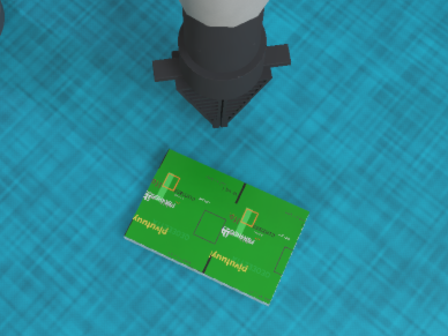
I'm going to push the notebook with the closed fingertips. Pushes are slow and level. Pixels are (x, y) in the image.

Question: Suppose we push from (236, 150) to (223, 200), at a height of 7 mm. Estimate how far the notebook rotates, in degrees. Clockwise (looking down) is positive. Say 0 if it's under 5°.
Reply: 0
